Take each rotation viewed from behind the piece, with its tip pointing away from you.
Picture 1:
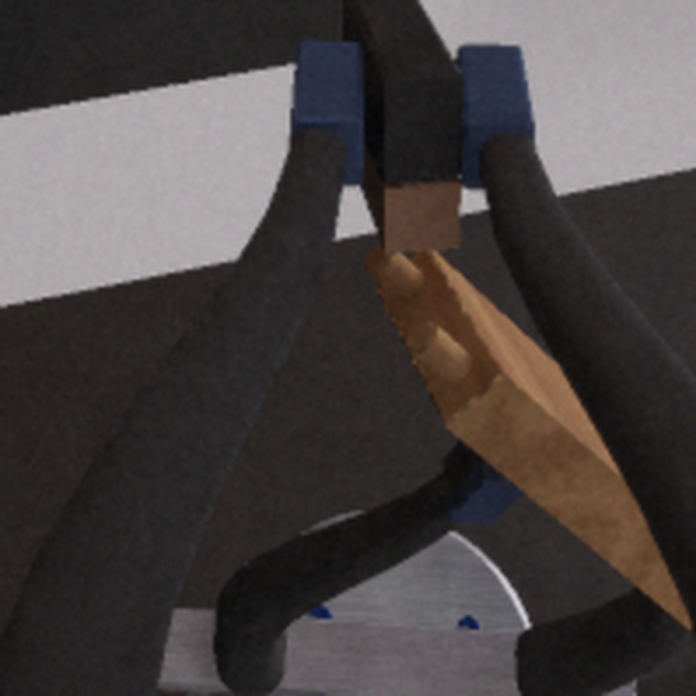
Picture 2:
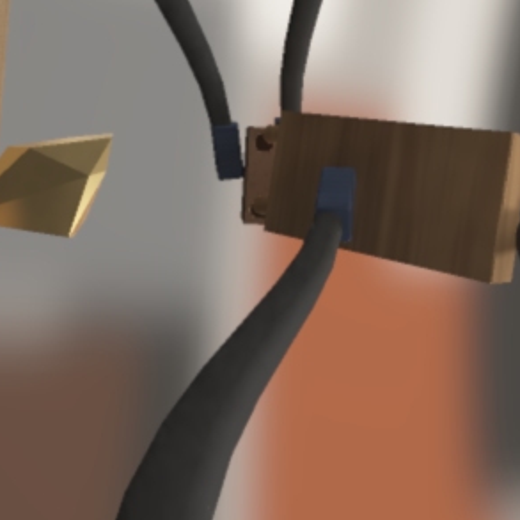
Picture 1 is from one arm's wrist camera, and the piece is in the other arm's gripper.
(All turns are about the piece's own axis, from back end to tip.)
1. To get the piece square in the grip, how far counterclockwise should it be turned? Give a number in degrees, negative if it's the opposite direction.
+12
